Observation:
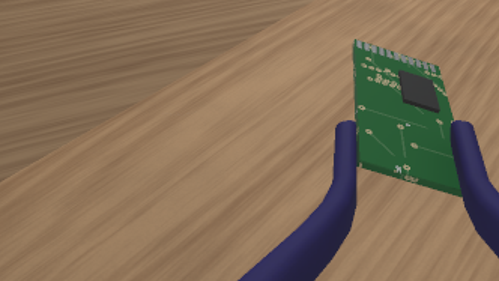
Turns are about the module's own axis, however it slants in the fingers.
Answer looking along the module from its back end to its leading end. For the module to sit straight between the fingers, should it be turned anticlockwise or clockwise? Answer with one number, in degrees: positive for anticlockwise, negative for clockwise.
+21
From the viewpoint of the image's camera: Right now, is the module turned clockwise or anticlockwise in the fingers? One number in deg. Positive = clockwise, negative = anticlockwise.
+21
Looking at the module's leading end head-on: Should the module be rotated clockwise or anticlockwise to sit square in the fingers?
clockwise
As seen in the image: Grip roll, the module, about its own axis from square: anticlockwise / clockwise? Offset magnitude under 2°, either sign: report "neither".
clockwise
